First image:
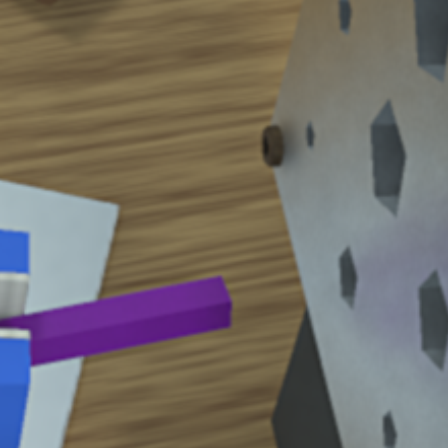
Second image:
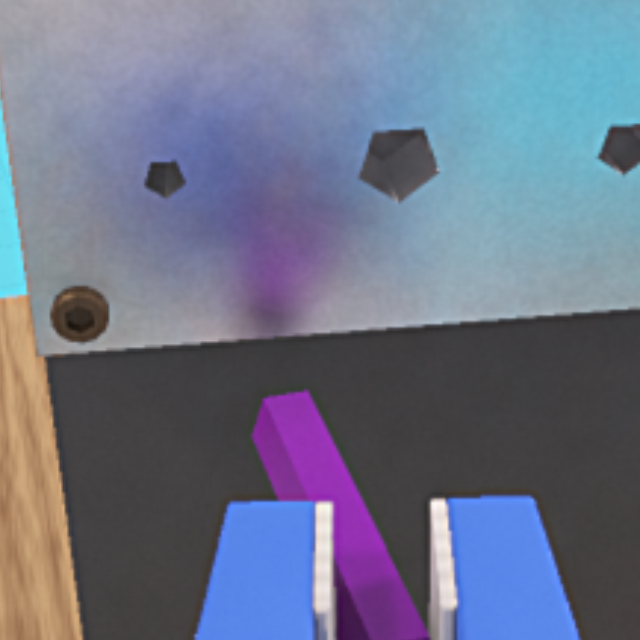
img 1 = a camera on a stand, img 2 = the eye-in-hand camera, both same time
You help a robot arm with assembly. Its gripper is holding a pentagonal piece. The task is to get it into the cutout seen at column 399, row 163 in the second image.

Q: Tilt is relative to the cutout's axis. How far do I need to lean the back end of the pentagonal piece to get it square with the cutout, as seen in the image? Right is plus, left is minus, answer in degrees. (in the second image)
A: -8°
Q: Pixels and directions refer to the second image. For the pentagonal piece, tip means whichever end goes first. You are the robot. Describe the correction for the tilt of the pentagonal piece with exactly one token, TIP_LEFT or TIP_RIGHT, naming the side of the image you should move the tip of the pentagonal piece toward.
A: TIP_RIGHT
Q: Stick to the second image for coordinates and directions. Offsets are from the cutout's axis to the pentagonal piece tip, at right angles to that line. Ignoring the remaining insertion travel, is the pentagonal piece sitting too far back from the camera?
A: Yes.
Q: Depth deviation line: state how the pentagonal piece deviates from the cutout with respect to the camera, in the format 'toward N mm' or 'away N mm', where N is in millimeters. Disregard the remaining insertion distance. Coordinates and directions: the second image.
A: away 21.0 mm
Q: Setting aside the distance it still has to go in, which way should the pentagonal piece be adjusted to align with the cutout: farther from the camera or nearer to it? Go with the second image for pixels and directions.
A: Nearer
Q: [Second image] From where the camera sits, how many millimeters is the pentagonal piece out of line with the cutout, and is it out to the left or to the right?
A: 19.2 mm, to the left
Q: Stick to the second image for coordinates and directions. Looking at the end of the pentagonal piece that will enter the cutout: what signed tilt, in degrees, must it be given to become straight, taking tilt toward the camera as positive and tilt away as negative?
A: -3°
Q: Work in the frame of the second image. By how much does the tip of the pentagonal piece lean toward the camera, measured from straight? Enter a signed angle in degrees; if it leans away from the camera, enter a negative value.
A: 3°
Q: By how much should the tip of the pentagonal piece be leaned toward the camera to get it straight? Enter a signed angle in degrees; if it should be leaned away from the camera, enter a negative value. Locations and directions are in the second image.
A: -3°
